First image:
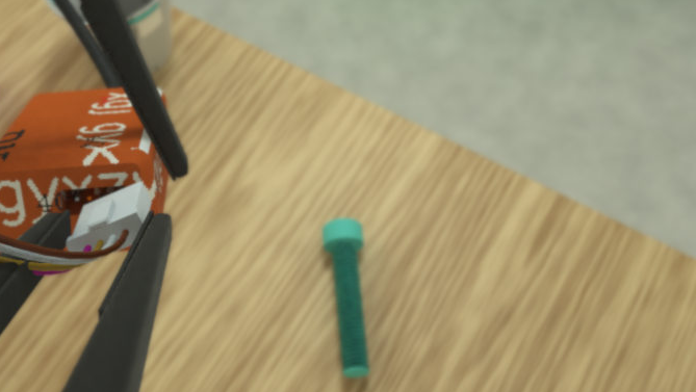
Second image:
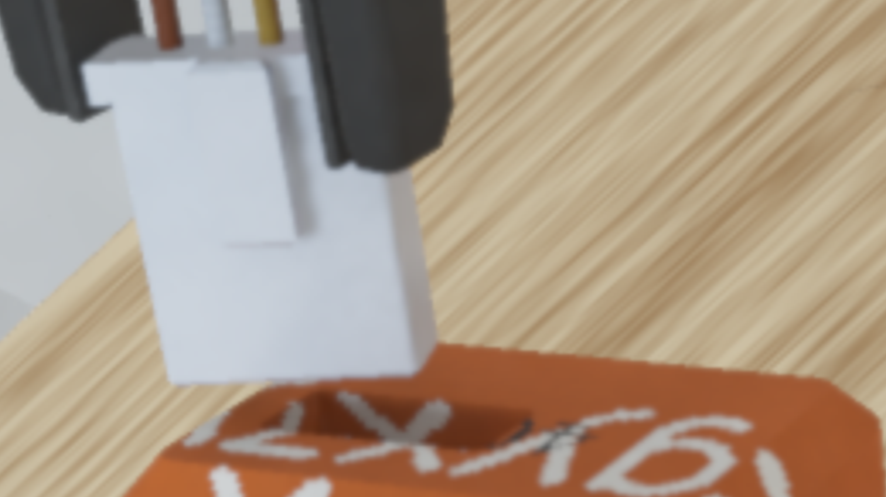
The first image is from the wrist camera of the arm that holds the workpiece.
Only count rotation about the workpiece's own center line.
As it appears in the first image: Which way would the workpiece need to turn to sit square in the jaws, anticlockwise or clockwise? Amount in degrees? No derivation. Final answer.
23.1° clockwise
